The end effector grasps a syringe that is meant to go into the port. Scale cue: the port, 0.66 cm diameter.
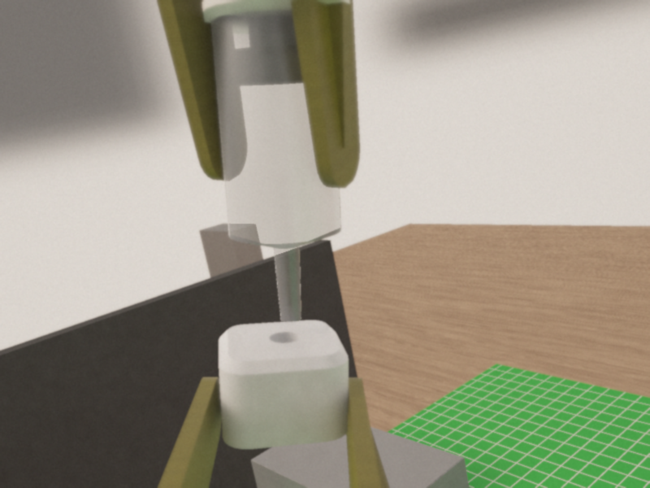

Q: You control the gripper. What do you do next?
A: Swing the syringe's rear end 2 deg right, pivoting on its leading end. Shift the syringe 1 mm left and 3 mm towards the camera. Then push it straight in.
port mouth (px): x=284, y=337
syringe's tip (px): x=291, y=319
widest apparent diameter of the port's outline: 31 px
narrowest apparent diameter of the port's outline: 11 px
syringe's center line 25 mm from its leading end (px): x=283, y=204
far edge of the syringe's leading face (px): x=290, y=315
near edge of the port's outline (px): x=284, y=343
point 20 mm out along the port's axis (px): x=282, y=245
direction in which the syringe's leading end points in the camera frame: [0.05, 0.97, 0.22]
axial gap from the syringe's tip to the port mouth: 3 mm
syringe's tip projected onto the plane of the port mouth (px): x=291, y=332
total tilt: 2 deg
